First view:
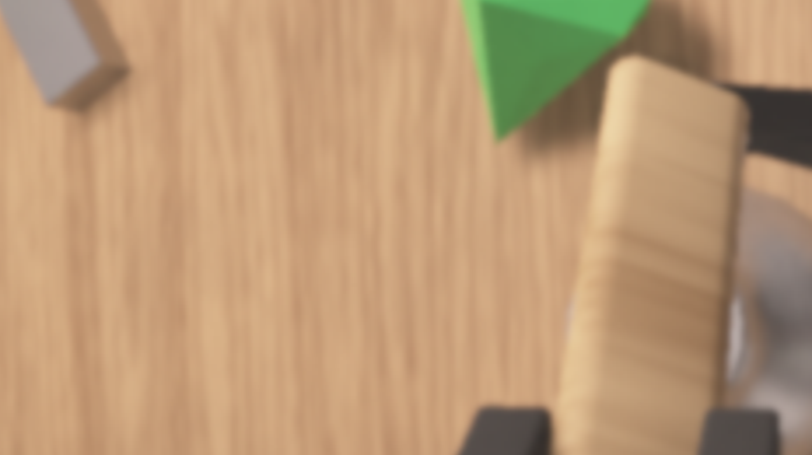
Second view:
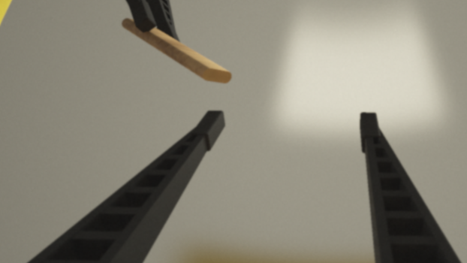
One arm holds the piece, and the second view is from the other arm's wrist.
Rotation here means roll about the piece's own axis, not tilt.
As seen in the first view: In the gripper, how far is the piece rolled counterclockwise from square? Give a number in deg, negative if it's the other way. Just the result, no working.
-26
